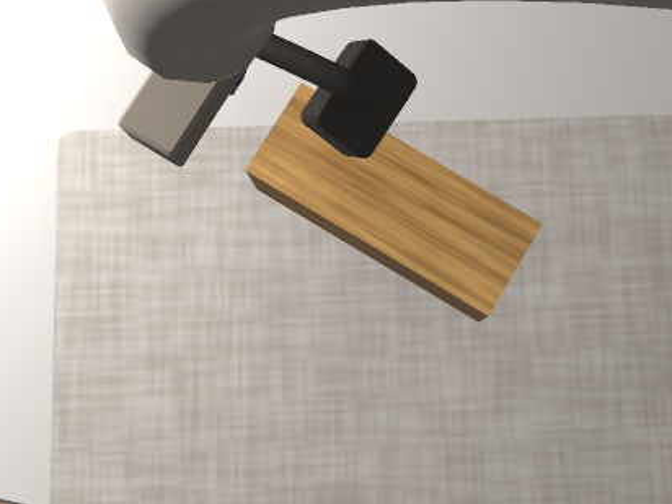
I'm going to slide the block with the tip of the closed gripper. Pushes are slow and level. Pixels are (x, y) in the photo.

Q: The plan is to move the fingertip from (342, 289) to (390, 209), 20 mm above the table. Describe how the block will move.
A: It slides along with almost no turn.
